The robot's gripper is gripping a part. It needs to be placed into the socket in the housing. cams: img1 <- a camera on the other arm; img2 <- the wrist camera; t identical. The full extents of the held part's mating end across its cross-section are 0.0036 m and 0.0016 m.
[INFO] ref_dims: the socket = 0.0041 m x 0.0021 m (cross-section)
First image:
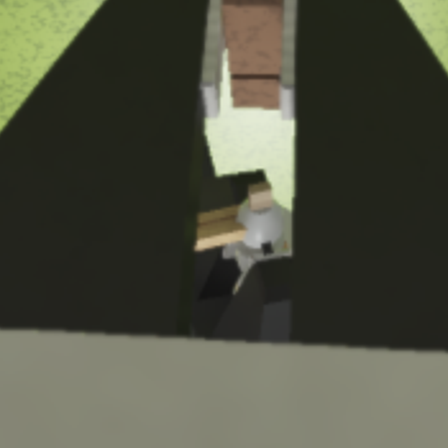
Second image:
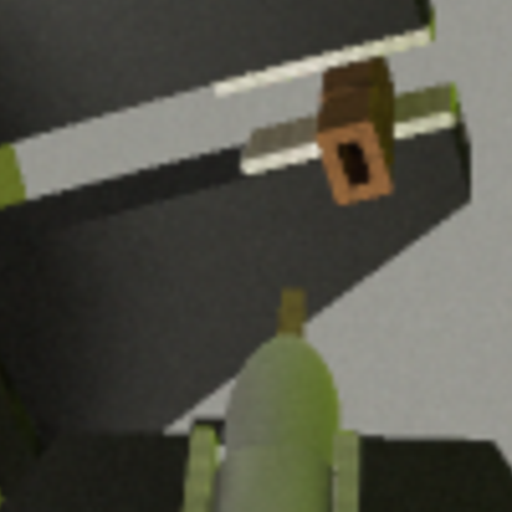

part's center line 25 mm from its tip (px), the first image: [259, 243]
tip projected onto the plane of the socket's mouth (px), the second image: [310, 176]
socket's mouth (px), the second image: [354, 163]
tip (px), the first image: [260, 187]
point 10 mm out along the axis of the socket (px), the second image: [350, 217]

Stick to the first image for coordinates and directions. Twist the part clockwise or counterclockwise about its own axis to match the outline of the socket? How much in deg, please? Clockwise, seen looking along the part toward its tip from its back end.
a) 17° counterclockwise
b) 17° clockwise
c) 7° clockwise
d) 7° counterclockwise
a
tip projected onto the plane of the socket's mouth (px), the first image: [256, 118]
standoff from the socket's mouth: 22 mm
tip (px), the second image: [294, 309]
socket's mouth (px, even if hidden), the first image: [258, 93]
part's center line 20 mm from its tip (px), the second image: [277, 480]

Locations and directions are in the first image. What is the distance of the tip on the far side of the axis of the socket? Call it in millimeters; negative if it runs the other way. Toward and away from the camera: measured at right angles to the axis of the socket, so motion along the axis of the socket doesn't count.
-4

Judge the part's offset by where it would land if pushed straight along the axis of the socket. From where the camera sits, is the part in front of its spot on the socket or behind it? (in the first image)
in front
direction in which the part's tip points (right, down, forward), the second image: [-0.01, -0.67, 0.75]

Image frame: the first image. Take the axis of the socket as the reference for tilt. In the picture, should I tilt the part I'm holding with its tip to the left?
Yes

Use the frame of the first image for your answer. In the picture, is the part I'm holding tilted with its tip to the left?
No
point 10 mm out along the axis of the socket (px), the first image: [260, 129]
